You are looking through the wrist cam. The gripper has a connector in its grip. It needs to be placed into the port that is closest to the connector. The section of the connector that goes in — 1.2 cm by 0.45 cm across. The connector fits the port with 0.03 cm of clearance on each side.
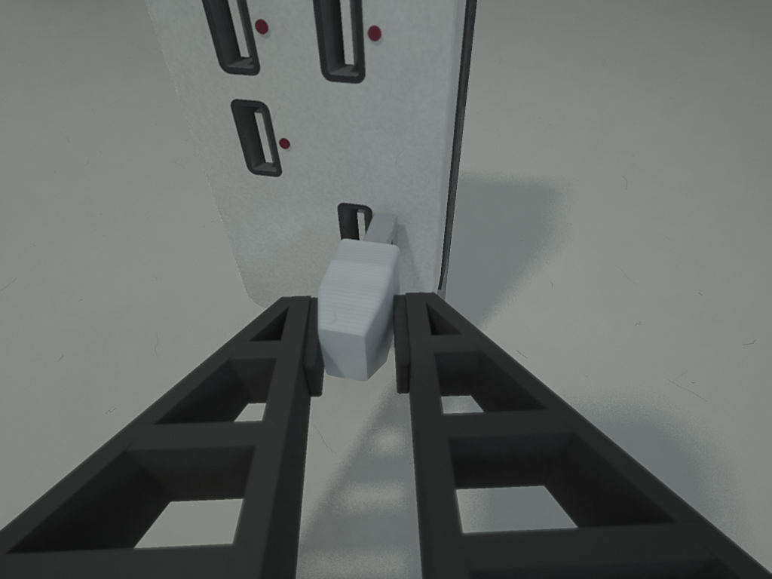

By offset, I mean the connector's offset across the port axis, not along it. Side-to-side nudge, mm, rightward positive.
-5.9 mm
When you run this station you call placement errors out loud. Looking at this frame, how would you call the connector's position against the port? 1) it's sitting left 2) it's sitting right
2
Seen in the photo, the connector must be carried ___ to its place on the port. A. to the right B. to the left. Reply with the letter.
B
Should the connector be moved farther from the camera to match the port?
Yes
